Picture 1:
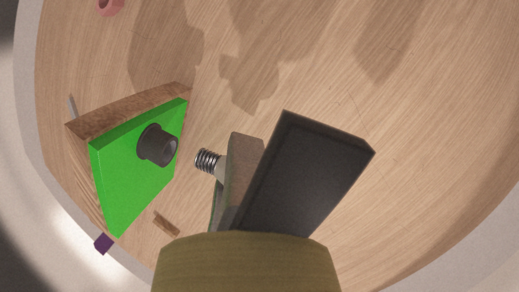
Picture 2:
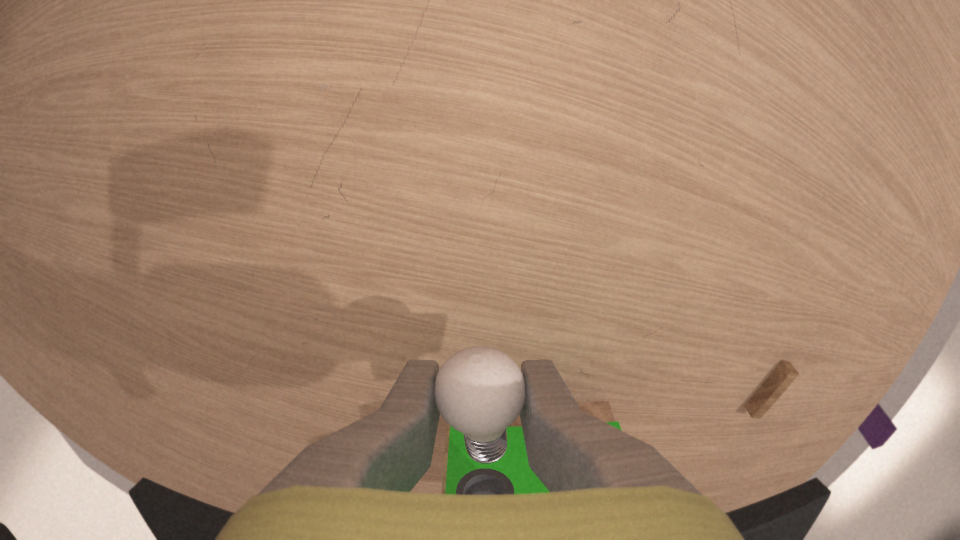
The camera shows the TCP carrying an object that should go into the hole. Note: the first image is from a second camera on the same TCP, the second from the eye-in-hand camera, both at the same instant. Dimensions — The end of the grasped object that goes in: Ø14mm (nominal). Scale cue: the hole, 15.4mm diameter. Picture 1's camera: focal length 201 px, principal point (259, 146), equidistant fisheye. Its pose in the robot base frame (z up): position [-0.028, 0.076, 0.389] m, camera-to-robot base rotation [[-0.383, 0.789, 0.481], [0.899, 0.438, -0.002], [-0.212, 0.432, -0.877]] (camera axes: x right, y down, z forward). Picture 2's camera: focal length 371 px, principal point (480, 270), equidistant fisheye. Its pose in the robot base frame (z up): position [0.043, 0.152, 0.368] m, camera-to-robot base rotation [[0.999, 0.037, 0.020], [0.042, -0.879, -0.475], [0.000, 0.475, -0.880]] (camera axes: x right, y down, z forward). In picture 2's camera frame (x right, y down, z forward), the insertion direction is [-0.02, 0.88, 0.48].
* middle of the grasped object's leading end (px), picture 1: (199, 157)
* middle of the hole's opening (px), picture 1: (169, 152)
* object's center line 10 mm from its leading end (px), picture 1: (213, 163)
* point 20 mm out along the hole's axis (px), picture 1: (197, 167)
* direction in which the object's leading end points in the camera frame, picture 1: [-0.93, -0.35, 0.09]
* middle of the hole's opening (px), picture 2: (485, 492)
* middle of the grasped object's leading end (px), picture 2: (486, 447)
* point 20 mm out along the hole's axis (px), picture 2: (487, 464)
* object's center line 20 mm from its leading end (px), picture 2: (482, 412)
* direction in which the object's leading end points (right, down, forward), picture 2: [0.08, 0.86, 0.50]
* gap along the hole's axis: 17 mm
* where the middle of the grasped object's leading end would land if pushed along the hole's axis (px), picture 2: (485, 471)
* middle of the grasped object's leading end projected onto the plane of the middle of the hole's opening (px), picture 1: (176, 146)

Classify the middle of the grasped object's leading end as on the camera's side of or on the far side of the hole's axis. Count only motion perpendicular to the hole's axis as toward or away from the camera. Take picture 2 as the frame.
far side

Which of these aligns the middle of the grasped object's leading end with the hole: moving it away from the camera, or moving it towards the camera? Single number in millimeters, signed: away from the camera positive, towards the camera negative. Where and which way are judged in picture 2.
-9

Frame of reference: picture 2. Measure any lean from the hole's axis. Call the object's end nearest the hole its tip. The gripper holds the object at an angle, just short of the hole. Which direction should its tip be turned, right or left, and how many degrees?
Left, 5 degrees

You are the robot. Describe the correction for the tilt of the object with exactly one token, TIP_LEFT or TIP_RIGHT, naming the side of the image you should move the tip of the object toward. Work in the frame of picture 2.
TIP_LEFT

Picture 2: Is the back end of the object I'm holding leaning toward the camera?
Yes.

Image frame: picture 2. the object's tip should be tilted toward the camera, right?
yes
